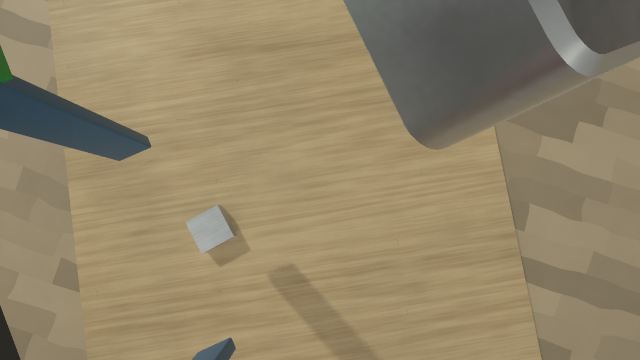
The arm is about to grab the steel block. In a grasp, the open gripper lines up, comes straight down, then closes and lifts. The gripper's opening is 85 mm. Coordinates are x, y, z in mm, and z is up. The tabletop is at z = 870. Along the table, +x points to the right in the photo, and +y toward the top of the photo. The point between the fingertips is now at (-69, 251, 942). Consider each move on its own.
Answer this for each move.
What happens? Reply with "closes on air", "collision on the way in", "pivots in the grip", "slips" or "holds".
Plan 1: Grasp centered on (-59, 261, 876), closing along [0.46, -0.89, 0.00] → holds
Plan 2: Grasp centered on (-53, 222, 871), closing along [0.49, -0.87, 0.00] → collision on the way in
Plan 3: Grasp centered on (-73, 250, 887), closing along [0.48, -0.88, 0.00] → closes on air
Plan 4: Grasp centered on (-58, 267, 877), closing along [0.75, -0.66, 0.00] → slips
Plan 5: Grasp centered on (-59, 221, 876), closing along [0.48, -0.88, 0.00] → collision on the way in
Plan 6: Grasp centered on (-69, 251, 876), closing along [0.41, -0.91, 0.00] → holds
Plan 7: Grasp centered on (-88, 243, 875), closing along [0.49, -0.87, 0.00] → closes on air
